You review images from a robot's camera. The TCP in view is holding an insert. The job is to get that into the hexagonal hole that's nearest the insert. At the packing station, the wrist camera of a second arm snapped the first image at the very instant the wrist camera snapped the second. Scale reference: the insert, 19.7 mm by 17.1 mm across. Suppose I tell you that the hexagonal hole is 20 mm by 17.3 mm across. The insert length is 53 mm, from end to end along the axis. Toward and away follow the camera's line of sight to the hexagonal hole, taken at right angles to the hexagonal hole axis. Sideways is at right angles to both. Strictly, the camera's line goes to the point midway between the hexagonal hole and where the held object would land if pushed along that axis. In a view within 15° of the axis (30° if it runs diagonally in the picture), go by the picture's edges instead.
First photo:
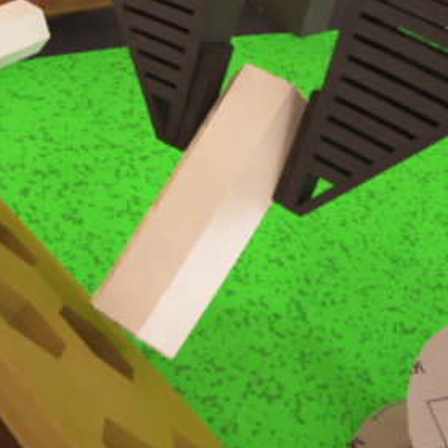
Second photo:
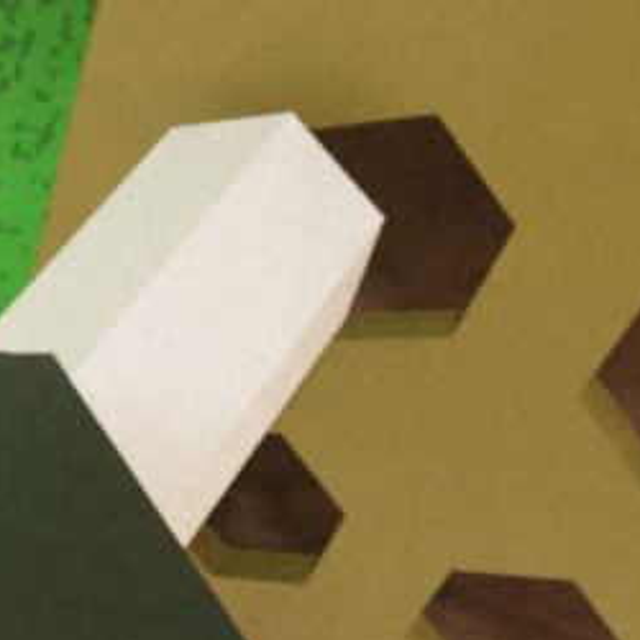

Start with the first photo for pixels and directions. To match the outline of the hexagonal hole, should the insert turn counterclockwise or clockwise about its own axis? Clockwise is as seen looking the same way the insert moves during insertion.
clockwise
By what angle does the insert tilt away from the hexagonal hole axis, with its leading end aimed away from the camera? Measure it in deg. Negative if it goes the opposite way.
-7
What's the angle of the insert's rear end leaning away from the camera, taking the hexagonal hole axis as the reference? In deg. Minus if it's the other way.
7
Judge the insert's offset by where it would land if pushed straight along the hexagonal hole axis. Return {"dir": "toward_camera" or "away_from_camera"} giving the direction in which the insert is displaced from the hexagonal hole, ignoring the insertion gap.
{"dir": "away_from_camera"}
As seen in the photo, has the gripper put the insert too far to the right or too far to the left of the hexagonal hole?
It has put it too far to the right.
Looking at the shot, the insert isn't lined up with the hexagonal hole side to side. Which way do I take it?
Left
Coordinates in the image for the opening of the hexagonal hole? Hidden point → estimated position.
[98, 342]
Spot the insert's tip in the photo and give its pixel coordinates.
[128, 331]
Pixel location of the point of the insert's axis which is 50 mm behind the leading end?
[270, 105]
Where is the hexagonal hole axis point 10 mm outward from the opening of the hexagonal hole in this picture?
[137, 300]
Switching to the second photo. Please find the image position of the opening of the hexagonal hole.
[376, 236]
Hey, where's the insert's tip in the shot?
[263, 221]
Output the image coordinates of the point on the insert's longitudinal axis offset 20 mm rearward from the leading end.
[131, 387]
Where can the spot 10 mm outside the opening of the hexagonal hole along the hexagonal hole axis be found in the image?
[334, 294]
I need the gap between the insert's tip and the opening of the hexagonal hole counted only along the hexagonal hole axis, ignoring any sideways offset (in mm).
4.0 mm
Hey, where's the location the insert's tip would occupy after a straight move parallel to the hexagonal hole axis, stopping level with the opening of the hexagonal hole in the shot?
[281, 200]
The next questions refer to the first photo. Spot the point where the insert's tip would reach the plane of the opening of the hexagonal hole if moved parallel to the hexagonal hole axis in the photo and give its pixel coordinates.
[113, 346]
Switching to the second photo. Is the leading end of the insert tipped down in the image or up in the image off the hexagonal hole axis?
up
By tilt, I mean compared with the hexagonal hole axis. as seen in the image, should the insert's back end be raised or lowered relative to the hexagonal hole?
it should be raised.
